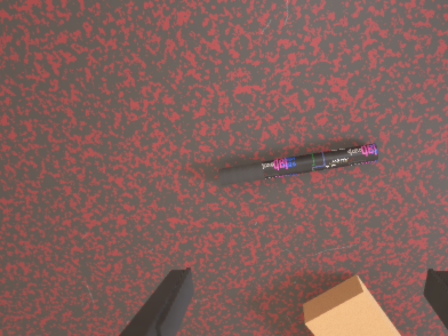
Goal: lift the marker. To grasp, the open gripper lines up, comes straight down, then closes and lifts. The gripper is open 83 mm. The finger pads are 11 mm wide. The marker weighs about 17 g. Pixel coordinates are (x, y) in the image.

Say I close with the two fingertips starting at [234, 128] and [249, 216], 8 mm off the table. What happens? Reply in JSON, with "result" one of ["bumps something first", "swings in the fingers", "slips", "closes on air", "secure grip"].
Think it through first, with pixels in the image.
Way in: clear.
The fingers overlap it by 8 mm from their tips.
Width at the pads: 16 mm
Once gripped, the pads press on it about 5° from head-on.
Weight: about 17 g
Center of mass: [296, 165], 50 mm horizontally from the middle of where it's gripped
The pads can hold that.
Answer: {"result": "secure grip"}
